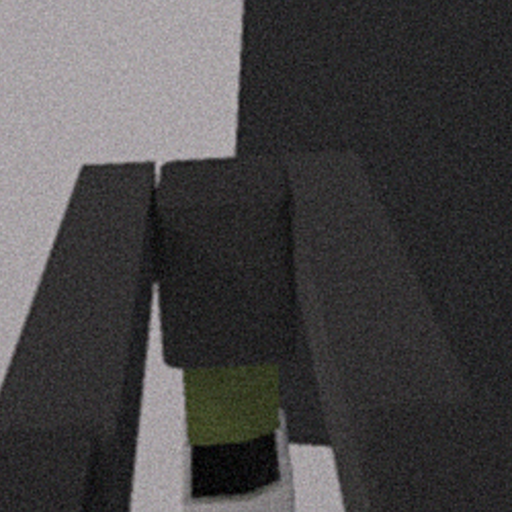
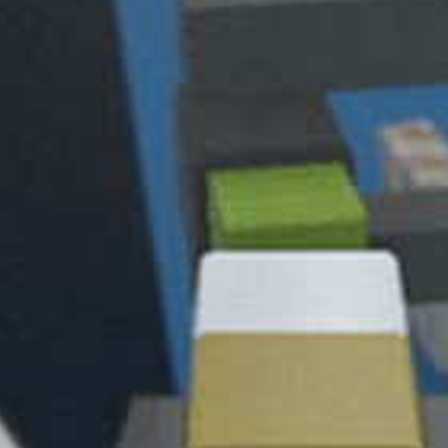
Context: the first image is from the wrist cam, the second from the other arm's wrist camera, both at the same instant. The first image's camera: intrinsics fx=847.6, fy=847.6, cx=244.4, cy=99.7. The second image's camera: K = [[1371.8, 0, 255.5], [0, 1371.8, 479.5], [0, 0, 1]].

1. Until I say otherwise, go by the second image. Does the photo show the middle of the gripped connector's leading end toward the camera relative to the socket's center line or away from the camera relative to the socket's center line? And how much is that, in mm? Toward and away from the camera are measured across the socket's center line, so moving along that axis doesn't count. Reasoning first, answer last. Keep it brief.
The second image: tip at (296, 282), socket at (297, 330)
The first image: tip at (233, 410), socket at (234, 455)
Let g be the gap along the axis, d the offset away from the second image's camera, and s the offset to the right in the second image
s ≈ 0.0 mm
In the second image it looks 5.3 mm out along the axis: 0.52 g - 0.86 d = 5.3
In the first image it looks 6.7 mm out along the axis: 0.65 g - 0.03 d - 0.76 s = 6.7
Solving: g = 10.3 mm, d = 0.1 mm
So: 0.1 mm away

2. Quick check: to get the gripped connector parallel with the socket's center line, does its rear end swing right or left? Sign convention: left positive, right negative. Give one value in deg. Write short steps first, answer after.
Tip at (296, 282)
30 mm back along its center line: (255, 168)
If it were straight, that would be at (293, 168)
The difference has a component of 38.1 px left
At about 7.75 px/mm, that's 38.1 / 7.75 = 4.9 mm
Its rear end leans asin(4.9 / 30) = 9° that way, so its tip points right
So: -9
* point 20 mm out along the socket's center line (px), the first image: (230, 366)
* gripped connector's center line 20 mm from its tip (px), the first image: (226, 302)
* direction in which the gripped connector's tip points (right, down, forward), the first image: [0.04, 0.95, 0.30]
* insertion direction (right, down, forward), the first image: [0.03, 0.89, 0.46]
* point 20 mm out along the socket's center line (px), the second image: (295, 242)
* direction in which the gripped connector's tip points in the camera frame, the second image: [0.16, 0.60, -0.78]
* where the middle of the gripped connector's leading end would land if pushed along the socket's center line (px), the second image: (298, 331)
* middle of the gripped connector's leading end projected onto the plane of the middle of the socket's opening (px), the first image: (235, 455)
